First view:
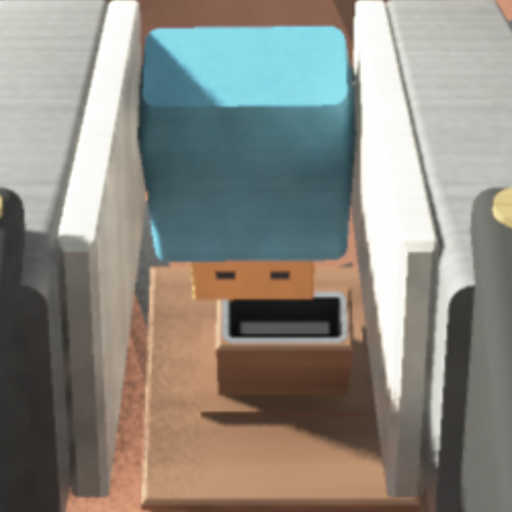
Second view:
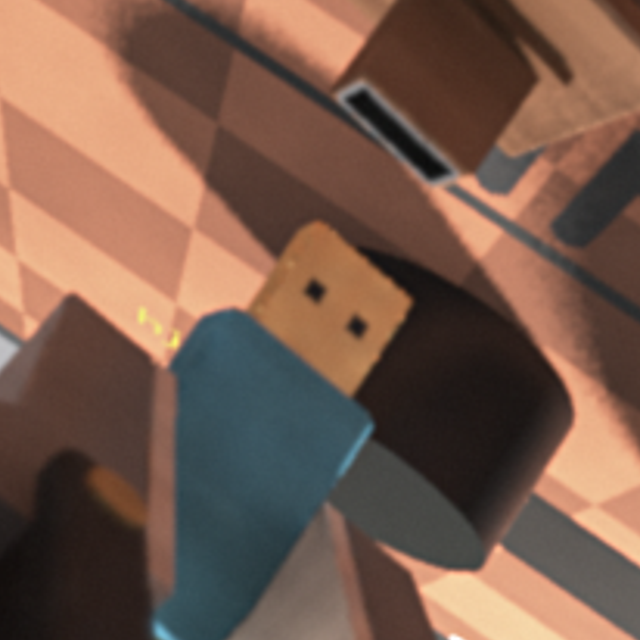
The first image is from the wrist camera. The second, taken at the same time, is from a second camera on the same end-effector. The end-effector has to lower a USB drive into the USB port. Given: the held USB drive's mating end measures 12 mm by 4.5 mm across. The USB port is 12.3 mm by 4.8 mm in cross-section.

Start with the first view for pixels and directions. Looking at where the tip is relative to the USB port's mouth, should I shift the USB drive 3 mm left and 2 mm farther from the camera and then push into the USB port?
Not yet. That move goes the wrong way. Move the USB drive 3 mm right and 2 mm farther from the camera. Then guide it straight in.
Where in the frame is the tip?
[253, 279]
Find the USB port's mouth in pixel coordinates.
[284, 317]
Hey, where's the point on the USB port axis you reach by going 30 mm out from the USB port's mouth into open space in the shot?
[291, 178]
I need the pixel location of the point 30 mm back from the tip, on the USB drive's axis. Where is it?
[247, 124]
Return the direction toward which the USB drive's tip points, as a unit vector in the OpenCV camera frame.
[0.02, 0.57, 0.82]
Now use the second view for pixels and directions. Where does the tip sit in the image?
[357, 263]
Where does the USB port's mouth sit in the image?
[398, 135]
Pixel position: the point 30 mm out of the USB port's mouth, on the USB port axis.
[224, 378]
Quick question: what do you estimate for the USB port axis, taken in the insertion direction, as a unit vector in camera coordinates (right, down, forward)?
[0.57, -0.79, 0.21]
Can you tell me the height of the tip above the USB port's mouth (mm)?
14 mm
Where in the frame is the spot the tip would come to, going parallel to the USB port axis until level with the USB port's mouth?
[434, 154]
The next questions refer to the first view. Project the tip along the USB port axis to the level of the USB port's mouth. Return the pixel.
[253, 336]
